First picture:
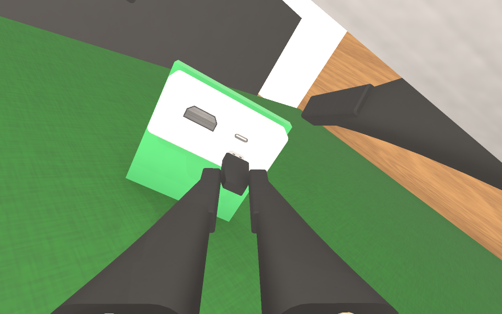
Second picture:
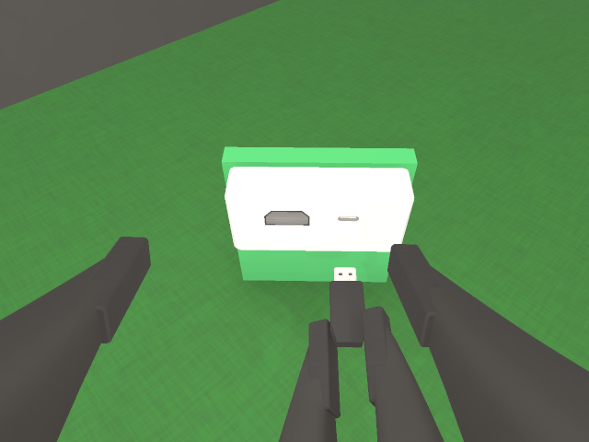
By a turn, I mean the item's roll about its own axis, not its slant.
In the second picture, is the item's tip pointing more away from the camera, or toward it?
away

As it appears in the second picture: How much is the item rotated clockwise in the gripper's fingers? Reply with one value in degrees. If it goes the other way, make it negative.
+26

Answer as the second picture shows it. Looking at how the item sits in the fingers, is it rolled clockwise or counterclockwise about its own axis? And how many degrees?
26° clockwise
